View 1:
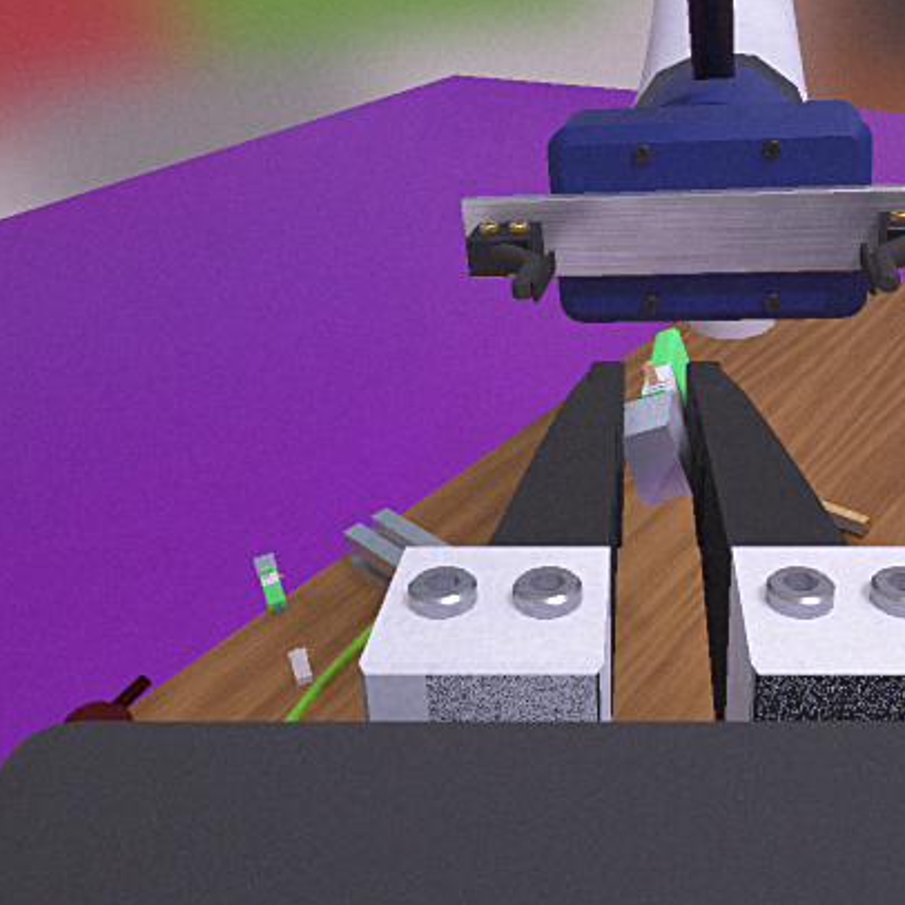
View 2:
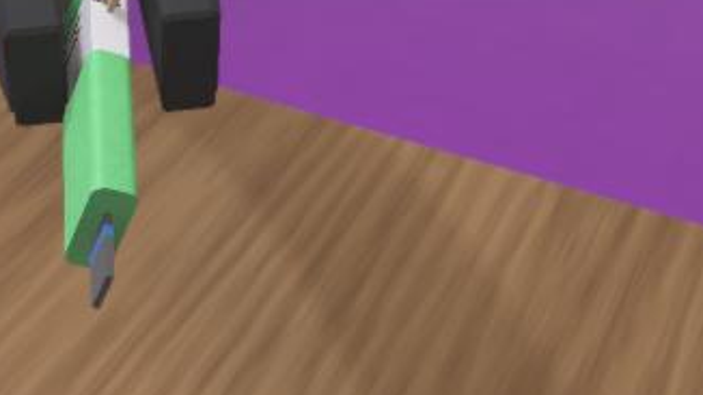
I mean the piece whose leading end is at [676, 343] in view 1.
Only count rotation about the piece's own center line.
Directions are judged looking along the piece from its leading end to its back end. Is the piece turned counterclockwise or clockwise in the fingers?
Clockwise
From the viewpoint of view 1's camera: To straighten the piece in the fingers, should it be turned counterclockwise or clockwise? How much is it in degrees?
20° clockwise
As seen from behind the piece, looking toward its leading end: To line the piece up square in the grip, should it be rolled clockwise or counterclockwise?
Clockwise
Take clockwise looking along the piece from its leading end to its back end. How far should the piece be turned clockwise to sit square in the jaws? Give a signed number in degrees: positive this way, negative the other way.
-20
